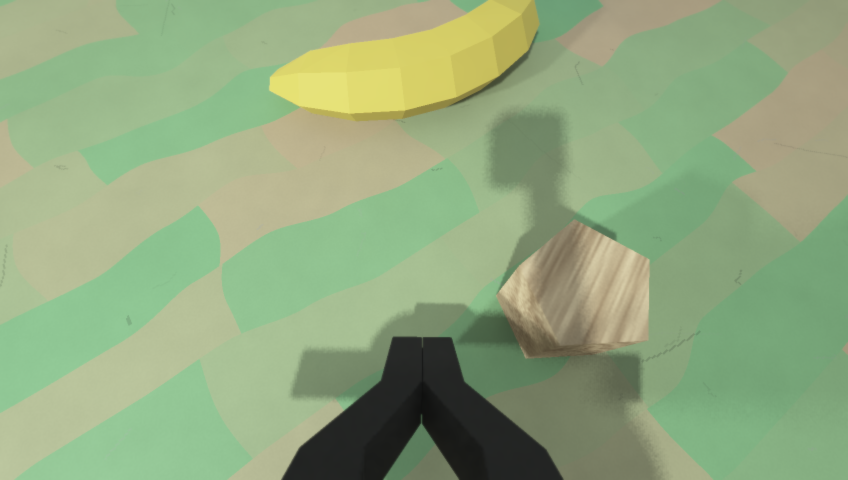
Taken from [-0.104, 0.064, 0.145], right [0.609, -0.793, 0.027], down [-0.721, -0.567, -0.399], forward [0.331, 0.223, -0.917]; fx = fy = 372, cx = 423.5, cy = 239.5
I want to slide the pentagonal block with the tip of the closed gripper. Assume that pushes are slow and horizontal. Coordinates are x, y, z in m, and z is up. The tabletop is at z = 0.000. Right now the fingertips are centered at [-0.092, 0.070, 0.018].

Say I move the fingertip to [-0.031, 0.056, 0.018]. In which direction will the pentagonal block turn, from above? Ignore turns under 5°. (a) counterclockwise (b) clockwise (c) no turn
b
